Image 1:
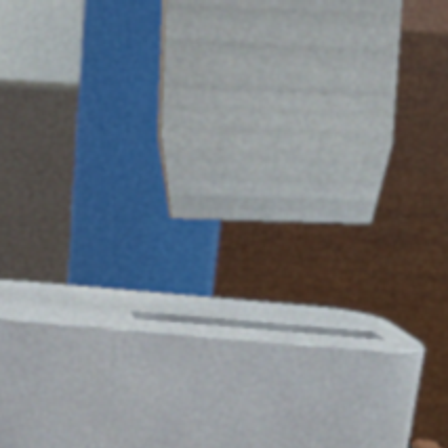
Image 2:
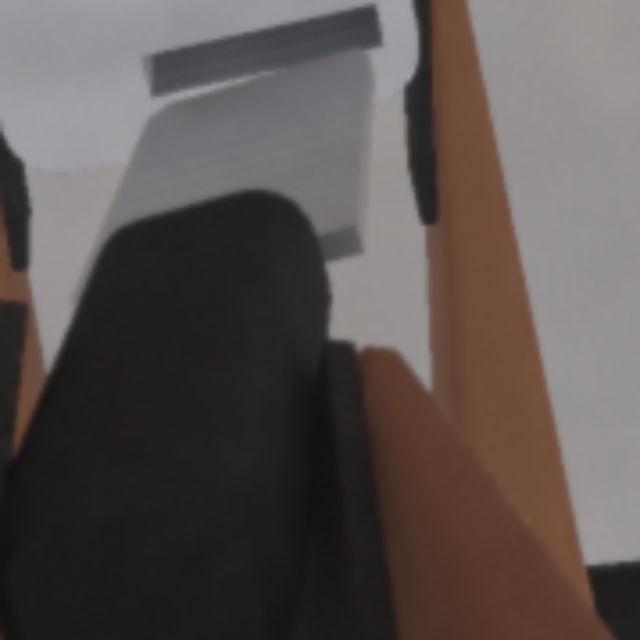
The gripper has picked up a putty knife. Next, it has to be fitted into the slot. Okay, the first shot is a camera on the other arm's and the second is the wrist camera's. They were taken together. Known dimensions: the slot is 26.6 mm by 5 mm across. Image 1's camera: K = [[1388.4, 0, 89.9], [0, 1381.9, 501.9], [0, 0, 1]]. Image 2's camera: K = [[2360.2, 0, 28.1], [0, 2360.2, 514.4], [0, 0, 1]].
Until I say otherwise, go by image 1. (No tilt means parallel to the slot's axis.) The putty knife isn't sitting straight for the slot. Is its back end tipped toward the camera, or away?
Away
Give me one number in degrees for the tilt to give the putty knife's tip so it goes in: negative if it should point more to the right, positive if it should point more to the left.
+5°
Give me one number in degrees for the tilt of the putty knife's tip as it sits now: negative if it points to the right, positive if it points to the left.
-5°
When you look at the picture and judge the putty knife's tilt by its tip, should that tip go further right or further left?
The tip should go further left.
